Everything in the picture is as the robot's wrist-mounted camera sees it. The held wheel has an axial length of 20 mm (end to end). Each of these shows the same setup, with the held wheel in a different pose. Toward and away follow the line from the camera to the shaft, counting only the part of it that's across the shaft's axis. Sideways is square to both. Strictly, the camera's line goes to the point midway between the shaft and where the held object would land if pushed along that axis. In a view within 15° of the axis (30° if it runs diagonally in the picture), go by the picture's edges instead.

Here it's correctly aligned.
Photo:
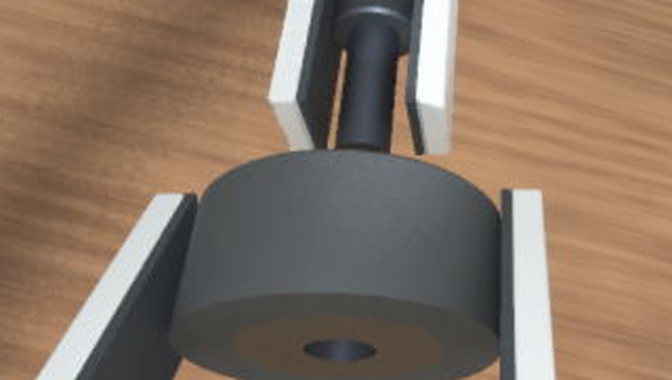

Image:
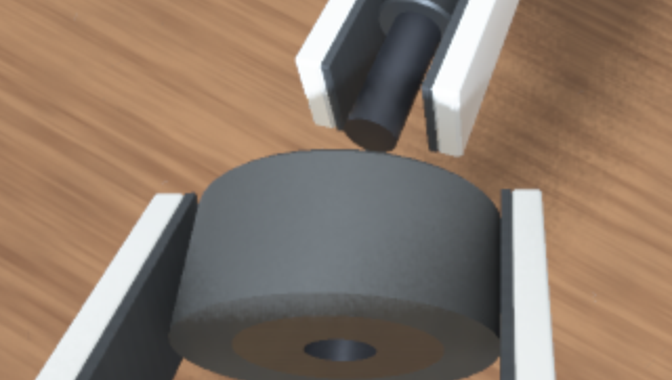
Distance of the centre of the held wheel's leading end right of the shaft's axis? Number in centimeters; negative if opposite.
0.30

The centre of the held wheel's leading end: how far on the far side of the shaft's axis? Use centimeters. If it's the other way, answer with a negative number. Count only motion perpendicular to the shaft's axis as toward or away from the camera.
0.15

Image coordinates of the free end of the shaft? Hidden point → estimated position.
(370, 136)

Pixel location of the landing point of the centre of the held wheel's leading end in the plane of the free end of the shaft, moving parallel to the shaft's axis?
(385, 147)

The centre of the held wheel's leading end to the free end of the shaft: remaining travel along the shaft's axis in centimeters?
1.36 cm

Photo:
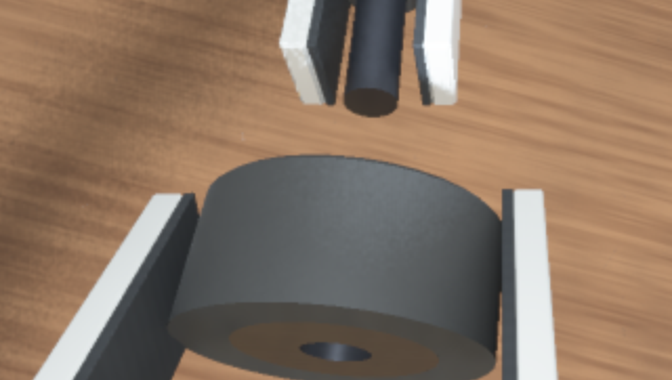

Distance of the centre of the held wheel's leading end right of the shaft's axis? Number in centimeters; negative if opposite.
0.02

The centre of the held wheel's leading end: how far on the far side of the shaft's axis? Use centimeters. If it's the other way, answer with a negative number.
0.23

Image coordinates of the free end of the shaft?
(370, 102)

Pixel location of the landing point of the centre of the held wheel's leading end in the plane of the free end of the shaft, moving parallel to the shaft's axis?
(371, 110)

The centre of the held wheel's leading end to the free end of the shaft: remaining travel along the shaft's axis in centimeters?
1.96 cm

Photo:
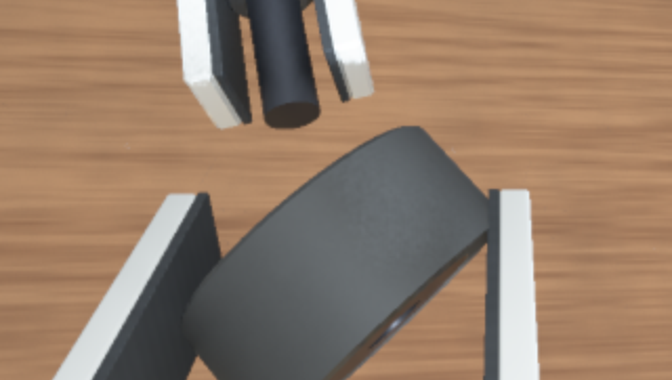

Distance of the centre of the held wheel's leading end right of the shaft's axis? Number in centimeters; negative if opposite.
-0.03

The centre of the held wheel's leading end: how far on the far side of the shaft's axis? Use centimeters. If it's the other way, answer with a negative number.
0.02

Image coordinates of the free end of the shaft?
(292, 115)

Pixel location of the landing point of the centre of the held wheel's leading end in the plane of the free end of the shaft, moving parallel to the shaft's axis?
(290, 116)

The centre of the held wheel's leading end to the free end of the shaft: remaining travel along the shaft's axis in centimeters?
1.89 cm

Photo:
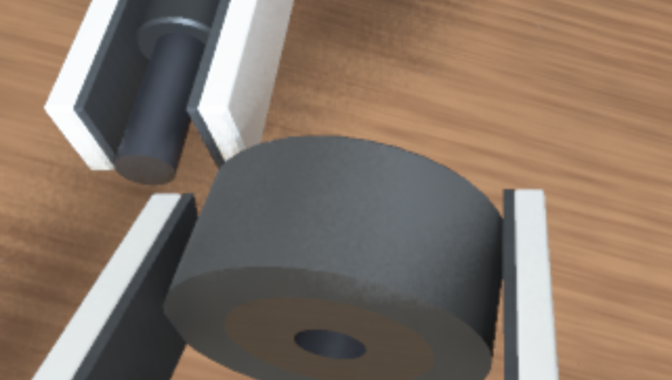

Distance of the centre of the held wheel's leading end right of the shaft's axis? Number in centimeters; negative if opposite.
3.26

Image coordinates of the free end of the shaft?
(145, 170)

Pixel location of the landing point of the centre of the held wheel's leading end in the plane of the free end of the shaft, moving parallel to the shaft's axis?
(367, 179)

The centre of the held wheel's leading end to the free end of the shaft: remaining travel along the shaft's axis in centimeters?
0.70 cm

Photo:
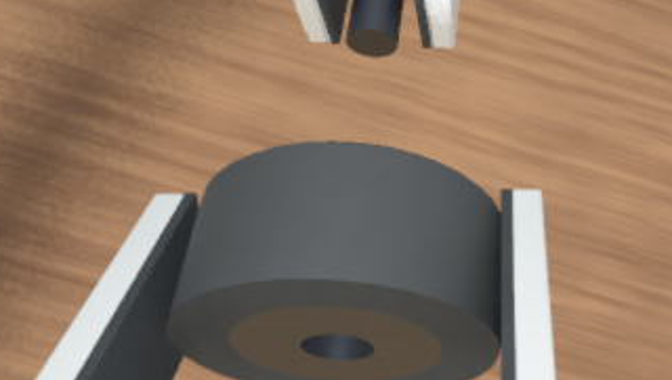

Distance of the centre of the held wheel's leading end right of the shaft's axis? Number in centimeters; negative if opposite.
0.17

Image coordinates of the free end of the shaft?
(371, 43)

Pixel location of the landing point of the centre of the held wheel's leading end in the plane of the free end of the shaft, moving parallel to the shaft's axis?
(382, 44)

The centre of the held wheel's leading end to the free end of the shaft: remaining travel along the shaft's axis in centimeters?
3.16 cm

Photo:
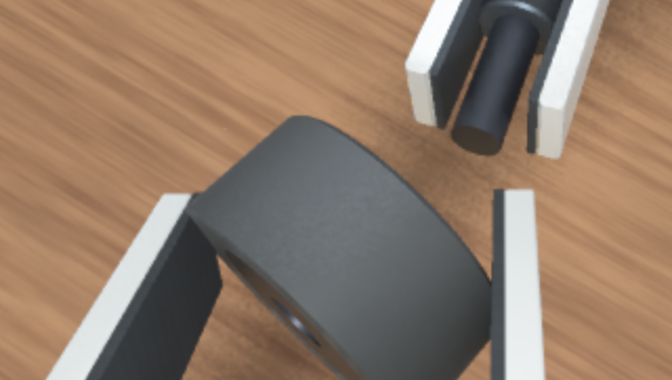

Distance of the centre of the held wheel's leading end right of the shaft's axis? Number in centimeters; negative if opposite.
-0.73

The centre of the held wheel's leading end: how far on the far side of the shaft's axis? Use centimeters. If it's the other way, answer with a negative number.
-0.08

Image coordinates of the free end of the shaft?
(475, 141)

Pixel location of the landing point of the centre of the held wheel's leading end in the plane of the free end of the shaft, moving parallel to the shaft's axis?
(434, 122)

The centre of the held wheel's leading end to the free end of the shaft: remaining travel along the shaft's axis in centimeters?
1.84 cm
